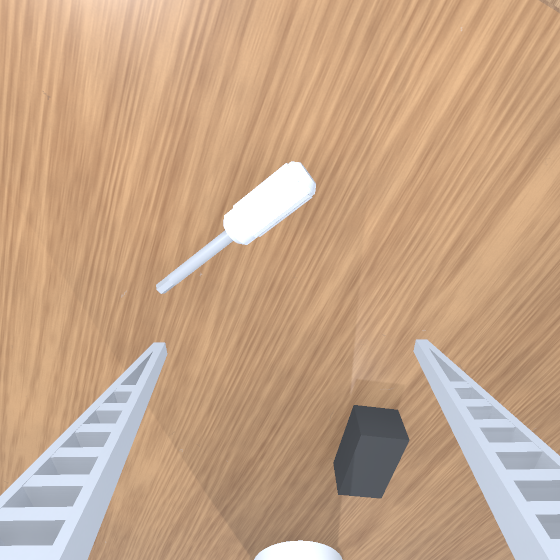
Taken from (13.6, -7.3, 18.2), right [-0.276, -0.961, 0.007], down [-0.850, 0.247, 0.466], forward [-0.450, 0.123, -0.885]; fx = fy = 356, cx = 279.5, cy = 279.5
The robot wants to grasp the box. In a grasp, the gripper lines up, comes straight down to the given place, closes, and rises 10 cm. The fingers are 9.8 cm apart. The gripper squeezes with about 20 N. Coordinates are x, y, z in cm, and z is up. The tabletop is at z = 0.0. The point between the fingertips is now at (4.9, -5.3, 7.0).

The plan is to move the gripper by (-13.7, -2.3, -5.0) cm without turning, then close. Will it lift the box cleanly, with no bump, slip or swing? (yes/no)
yes
